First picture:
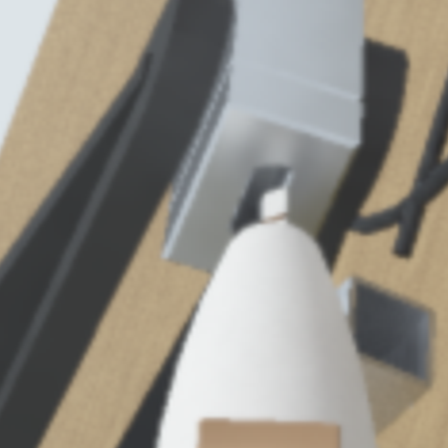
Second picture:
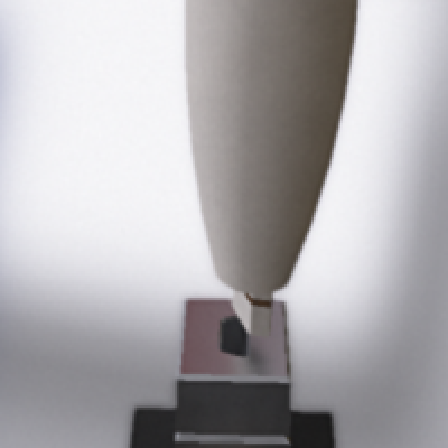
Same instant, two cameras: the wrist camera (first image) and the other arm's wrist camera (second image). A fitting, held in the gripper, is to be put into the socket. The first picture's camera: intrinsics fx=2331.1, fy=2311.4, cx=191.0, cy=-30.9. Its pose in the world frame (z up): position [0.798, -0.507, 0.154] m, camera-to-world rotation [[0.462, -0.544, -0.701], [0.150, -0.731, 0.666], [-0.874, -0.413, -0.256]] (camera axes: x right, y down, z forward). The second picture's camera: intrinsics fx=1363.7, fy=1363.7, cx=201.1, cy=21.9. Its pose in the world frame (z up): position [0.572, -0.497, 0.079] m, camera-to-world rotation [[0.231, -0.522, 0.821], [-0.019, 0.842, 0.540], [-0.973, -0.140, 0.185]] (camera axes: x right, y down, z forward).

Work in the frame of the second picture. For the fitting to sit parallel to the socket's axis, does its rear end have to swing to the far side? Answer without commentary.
yes
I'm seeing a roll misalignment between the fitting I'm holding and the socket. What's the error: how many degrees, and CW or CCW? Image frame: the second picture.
18° CCW
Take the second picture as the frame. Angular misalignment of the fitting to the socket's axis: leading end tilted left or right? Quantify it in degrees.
left, 2°
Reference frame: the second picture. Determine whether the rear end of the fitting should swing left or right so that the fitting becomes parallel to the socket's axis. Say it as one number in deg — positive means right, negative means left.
-2
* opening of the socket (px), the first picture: (258,204)
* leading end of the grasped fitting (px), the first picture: (274,223)
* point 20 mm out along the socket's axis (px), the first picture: (243,374)
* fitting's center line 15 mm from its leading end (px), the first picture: (270,357)
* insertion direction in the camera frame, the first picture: [0.08, -0.51, 0.86]
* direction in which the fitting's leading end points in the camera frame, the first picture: [0.05, -0.55, 0.83]
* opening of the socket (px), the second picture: (234,334)
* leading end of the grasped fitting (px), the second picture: (249,319)
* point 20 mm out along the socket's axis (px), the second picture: (237,139)
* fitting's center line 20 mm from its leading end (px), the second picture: (262,125)
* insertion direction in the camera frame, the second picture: [-0.01, 0.97, 0.26]
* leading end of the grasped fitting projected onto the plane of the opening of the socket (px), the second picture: (248,335)
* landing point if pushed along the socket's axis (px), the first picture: (275,209)
